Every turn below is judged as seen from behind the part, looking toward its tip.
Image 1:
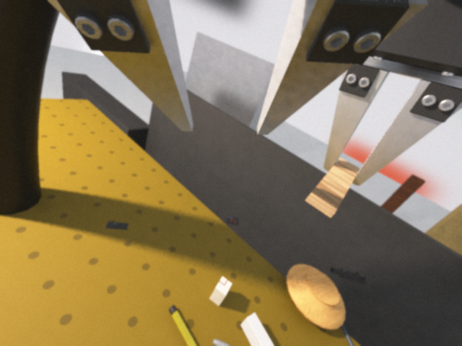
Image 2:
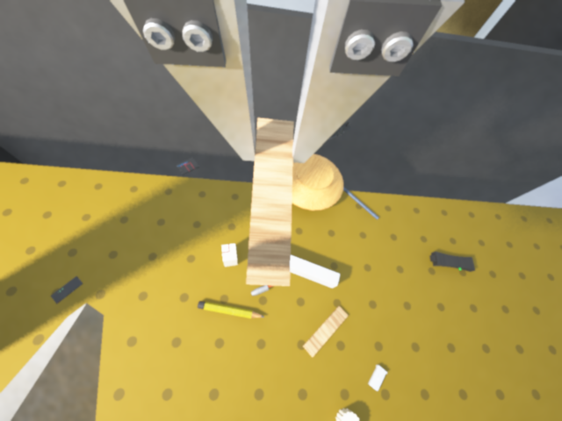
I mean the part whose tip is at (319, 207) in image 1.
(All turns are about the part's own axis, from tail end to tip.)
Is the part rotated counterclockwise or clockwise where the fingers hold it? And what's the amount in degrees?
5° counterclockwise
